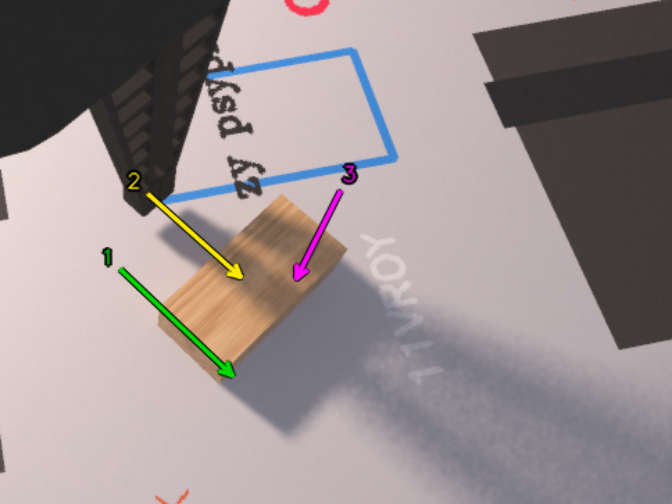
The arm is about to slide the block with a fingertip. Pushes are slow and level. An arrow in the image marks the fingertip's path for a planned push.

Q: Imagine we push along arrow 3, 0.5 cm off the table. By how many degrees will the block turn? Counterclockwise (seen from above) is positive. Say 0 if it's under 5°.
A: -9
